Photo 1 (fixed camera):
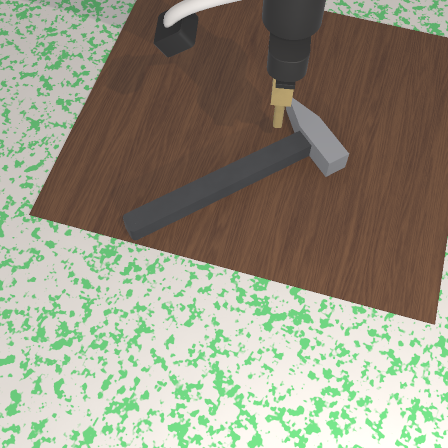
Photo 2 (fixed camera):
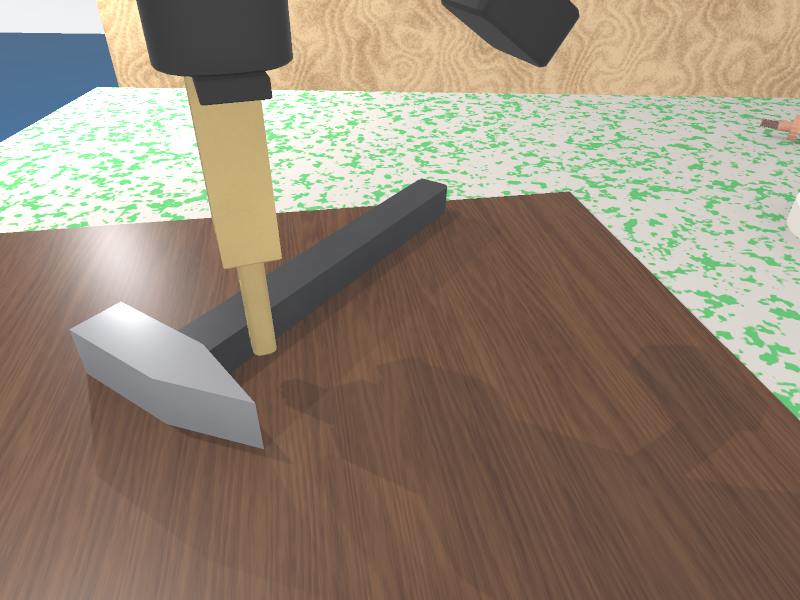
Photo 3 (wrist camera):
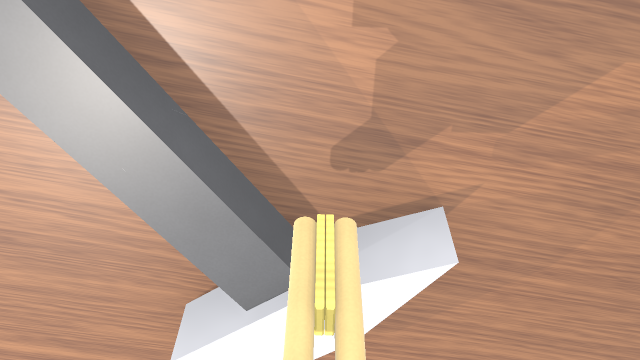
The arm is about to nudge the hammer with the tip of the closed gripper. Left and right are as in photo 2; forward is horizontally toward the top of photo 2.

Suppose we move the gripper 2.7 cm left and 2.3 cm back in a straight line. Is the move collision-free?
No
